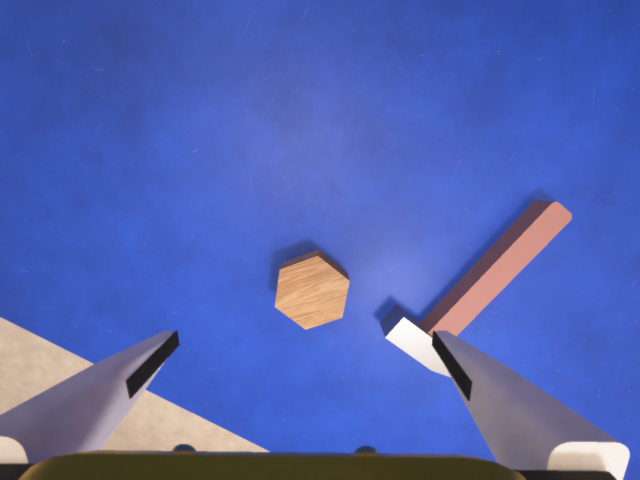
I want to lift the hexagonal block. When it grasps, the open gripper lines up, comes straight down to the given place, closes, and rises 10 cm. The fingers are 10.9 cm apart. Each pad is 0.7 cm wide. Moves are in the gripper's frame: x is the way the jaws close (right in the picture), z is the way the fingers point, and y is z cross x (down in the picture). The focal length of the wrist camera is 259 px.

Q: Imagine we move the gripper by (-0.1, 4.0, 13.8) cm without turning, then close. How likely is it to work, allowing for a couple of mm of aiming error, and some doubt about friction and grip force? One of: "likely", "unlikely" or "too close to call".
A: too close to call

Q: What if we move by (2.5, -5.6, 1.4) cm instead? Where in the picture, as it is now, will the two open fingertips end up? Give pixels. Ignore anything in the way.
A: (235, 205) and (488, 202)

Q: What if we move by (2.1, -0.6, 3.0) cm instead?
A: (246, 295) and (449, 295)

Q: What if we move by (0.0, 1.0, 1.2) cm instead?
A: (195, 340) and (420, 340)

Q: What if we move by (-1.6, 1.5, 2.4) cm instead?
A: (177, 336) and (381, 336)
